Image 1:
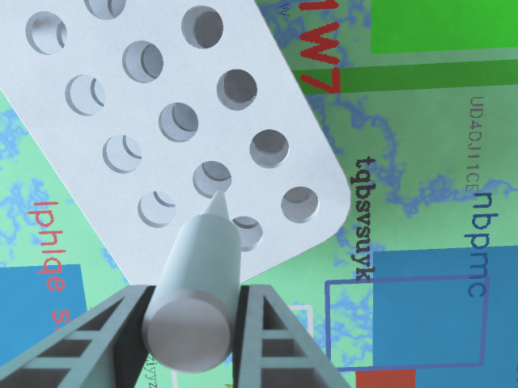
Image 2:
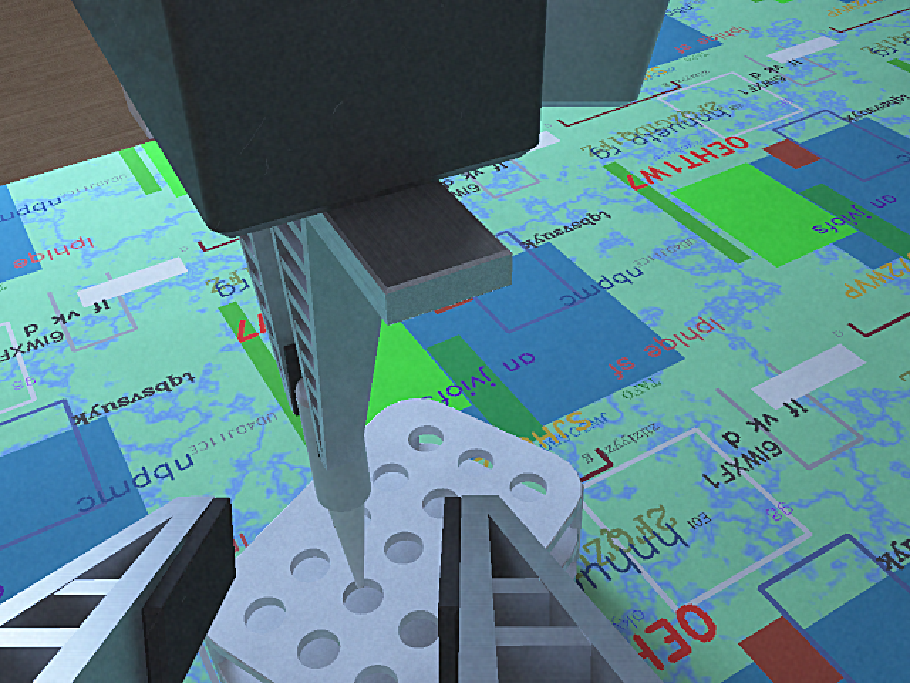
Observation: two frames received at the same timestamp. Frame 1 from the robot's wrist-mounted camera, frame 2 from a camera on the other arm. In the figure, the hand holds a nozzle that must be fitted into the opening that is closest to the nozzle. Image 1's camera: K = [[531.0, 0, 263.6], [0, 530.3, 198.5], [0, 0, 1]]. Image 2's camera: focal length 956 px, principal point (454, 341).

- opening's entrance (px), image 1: (212, 180)
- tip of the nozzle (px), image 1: (220, 192)
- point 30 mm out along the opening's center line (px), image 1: (199, 207)
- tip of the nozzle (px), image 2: (360, 584)
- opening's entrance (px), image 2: (363, 596)
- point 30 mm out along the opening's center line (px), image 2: (351, 532)
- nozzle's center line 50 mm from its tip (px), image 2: (340, 471)
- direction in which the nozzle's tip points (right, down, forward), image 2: [0.03, 0.73, 0.68]
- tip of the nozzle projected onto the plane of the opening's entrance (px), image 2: (364, 606)
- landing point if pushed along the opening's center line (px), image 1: (223, 183)
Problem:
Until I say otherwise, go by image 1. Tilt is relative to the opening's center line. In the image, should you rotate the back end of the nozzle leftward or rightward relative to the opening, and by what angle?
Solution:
Leftward, 2°
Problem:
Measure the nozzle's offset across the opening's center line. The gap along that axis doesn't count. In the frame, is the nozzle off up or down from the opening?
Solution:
down
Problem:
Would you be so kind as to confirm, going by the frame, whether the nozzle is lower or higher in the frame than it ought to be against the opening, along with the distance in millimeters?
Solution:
Lower, 1 mm
